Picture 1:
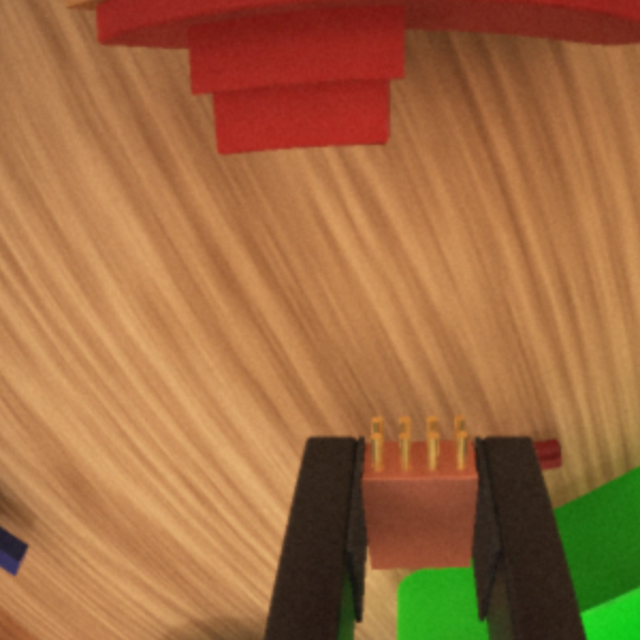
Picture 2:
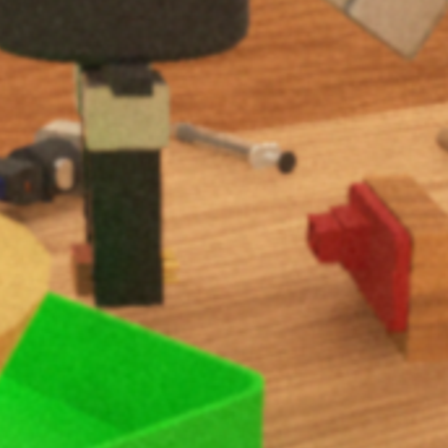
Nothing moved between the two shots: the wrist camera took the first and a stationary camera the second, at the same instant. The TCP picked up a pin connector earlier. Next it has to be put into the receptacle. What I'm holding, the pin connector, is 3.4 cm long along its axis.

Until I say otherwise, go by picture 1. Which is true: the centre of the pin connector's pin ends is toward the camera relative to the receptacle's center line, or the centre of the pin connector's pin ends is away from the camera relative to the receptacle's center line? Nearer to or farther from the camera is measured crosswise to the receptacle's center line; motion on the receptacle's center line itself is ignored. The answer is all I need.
Away
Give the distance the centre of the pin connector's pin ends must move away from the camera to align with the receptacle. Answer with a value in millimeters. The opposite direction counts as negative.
-1.7
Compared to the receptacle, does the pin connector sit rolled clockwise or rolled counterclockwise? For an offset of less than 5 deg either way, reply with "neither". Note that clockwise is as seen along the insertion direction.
neither
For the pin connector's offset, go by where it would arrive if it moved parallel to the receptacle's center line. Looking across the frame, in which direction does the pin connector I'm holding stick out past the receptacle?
To the right.
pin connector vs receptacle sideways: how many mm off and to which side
15.6 mm, right
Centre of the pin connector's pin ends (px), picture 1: [418, 427]
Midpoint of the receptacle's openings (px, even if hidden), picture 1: [308, 143]
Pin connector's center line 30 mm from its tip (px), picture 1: [419, 537]
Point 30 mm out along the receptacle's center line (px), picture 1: [321, 338]
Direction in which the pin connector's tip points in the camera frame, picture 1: [-0.02, -0.83, -0.56]
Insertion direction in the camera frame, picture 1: [0.00, -0.82, -0.57]
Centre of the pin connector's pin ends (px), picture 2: [175, 266]
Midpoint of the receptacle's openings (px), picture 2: [312, 238]
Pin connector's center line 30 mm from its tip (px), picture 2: [85, 269]
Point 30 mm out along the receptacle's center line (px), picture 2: [226, 242]
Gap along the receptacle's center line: 49.6 mm
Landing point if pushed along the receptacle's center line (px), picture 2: [321, 260]
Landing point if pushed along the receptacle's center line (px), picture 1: [423, 138]
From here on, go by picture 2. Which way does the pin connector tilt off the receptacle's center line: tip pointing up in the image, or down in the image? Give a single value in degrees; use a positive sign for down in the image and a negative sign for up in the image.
0
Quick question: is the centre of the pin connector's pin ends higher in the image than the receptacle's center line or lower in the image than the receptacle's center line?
Lower
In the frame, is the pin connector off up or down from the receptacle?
down
